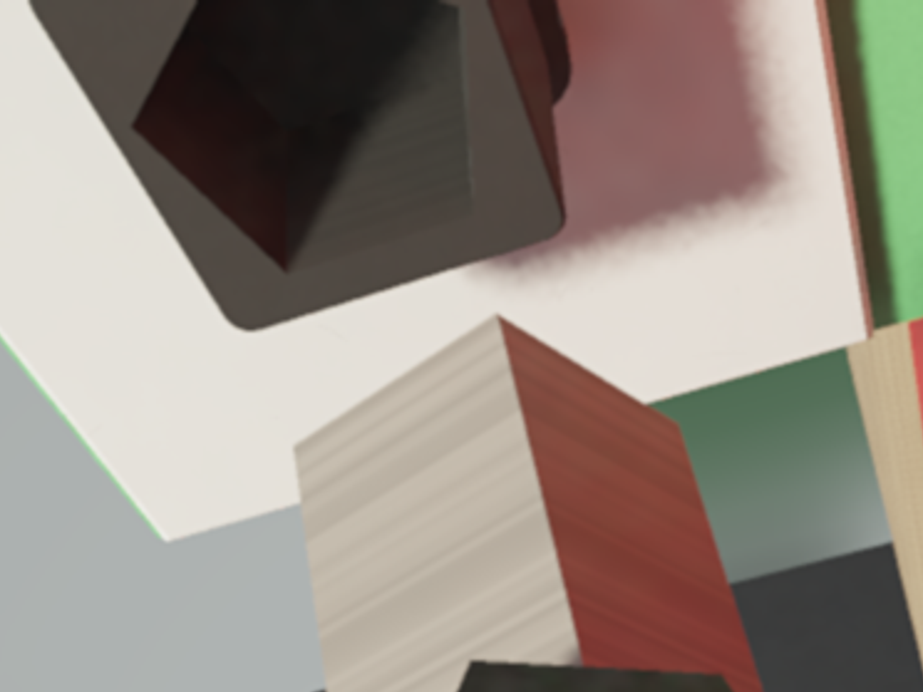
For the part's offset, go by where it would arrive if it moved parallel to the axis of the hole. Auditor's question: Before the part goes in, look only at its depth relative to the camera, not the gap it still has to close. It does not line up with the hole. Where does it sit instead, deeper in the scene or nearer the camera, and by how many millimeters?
Deeper in the scene, 4.8 mm

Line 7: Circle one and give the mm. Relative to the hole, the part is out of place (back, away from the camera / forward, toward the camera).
Back, away from the camera, 4.8 mm

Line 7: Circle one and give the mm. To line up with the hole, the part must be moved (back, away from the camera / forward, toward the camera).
Forward, toward the camera, 4.8 mm

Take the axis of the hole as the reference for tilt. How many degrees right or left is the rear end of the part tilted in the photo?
6° right.

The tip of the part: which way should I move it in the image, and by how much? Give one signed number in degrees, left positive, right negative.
-6°

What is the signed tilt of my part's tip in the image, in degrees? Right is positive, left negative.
-6°

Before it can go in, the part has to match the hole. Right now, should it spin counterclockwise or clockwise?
counterclockwise

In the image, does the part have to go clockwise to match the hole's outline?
No.

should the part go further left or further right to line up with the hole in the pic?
further left

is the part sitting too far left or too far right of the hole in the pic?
too far right

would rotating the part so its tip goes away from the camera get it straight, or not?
no

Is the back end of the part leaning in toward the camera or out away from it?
toward

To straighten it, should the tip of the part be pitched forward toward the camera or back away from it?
The tip should be pitched forward toward the camera.
